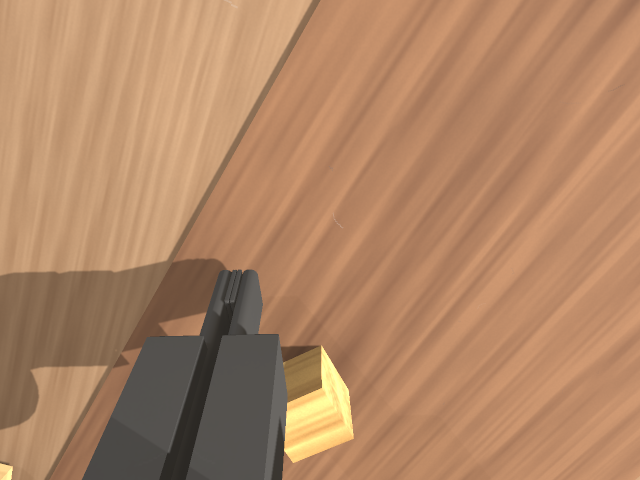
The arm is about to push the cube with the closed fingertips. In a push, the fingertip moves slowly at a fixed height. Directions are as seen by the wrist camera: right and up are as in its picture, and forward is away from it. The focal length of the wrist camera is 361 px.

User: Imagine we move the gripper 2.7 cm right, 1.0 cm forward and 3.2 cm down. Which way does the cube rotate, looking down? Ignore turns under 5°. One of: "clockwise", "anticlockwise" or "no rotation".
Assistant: clockwise
